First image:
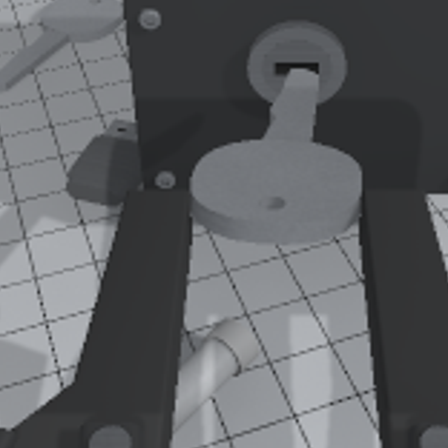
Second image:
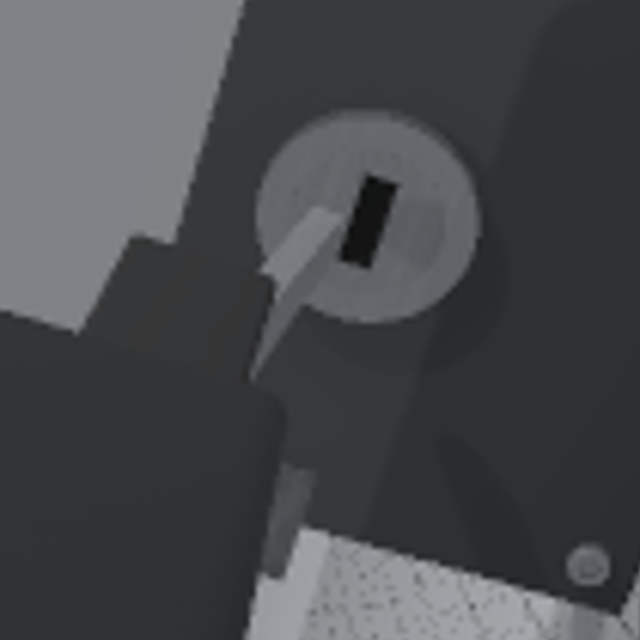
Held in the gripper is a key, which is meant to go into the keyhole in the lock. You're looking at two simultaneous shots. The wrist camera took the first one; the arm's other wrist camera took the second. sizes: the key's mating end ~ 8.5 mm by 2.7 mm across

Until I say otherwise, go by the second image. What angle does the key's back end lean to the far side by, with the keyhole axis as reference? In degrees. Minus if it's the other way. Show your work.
Tip at (326, 239)
10 mm back along its center line: (289, 285)
If it were straight, that would be at (317, 284)
The difference has a component of 6.7 px to the far side
At about 10.73 px/mm, that's 6.7 / 10.73 = 0.6 mm
Its back end leans asin(0.6 / 10) = 3° that way, so its tip points to the near side
So: 3
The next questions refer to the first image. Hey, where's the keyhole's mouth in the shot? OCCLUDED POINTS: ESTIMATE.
(296, 69)
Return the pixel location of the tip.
(298, 74)
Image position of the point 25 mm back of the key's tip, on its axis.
(288, 128)
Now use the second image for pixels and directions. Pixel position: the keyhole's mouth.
(367, 222)
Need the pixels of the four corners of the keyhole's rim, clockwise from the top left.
(364, 173), (399, 183), (370, 270), (336, 259)
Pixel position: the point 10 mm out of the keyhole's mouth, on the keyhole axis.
(360, 265)
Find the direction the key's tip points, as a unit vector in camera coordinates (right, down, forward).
[0.22, -0.41, 0.88]
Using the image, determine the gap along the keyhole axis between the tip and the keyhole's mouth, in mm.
6.8
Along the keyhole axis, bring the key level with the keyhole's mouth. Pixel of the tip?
(332, 211)
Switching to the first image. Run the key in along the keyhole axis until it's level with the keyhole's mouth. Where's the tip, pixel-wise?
(297, 55)
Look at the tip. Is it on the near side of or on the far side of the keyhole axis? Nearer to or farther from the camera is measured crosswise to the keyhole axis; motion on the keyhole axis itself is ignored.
near side
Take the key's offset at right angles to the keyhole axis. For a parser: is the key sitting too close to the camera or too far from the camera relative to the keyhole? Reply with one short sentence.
It is too close to the camera.
